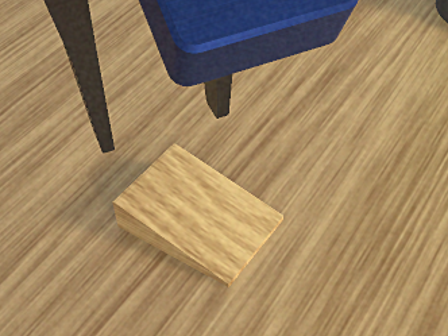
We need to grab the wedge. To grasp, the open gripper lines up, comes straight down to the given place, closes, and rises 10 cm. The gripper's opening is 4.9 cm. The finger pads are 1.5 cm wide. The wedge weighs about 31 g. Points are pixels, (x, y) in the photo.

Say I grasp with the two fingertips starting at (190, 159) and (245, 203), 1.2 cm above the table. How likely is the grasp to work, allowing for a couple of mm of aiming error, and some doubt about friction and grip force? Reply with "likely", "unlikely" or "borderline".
unlikely
